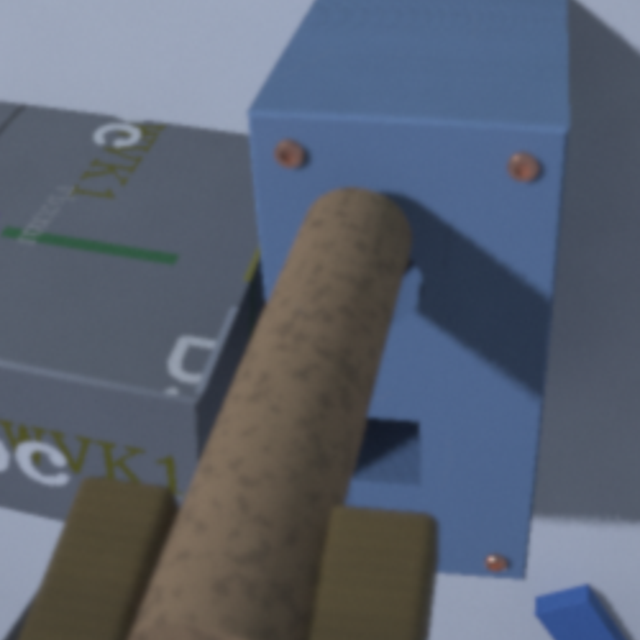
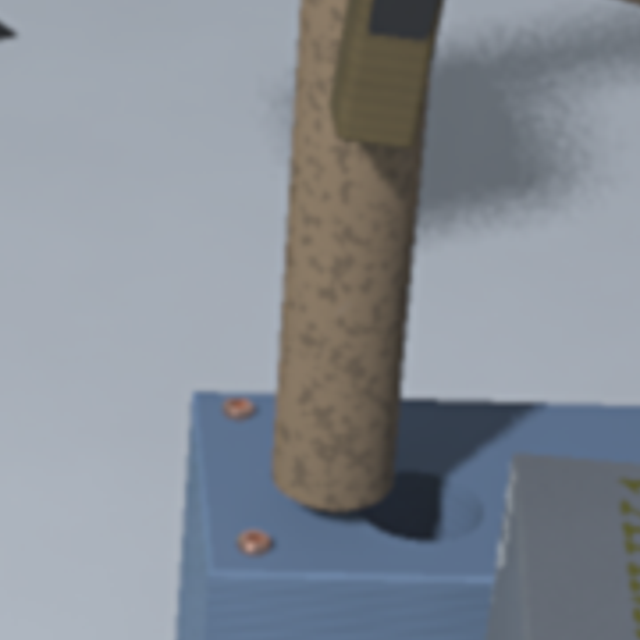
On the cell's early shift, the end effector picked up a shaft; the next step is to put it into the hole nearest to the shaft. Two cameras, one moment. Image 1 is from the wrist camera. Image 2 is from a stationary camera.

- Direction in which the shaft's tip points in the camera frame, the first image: [0.10, -0.56, 0.83]
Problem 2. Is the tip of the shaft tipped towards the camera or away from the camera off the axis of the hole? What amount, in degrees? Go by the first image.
Away, 1°
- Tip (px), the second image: [332, 475]
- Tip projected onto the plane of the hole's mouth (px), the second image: [329, 505]
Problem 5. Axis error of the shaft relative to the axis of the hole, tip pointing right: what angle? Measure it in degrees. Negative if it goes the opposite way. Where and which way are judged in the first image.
1
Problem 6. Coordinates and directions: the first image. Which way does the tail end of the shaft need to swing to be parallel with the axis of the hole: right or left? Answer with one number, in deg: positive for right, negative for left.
1
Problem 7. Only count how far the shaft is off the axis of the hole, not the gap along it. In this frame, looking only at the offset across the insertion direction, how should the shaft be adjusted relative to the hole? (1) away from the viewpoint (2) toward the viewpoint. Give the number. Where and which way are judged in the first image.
1
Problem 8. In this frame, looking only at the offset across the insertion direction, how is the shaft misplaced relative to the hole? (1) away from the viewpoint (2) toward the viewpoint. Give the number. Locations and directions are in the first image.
2
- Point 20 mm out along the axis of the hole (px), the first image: [343, 378]
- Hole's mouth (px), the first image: [367, 285]
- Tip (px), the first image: [357, 235]
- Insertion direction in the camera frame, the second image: [-0.10, 0.82, 0.57]
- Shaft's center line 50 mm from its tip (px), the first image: [261, 516]
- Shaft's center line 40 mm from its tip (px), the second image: [355, 170]
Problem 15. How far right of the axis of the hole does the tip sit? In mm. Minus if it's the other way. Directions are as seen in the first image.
-3
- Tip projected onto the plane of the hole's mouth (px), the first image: [362, 218]
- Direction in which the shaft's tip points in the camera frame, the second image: [-0.08, 0.81, 0.58]
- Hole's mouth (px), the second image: [419, 506]
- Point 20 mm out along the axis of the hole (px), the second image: [437, 361]
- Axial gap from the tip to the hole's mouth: 4 mm
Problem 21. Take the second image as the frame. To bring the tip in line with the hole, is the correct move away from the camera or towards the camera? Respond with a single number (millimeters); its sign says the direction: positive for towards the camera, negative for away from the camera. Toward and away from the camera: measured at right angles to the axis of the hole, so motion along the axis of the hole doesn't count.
-2
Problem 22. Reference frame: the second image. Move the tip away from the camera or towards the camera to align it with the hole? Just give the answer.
Away
